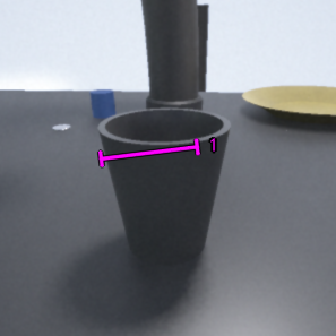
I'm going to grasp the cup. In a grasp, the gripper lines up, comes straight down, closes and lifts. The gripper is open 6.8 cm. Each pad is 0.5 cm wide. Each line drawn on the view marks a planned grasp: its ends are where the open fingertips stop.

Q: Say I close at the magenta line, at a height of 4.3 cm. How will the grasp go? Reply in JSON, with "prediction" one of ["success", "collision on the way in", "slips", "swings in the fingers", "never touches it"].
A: {"prediction": "never touches it"}
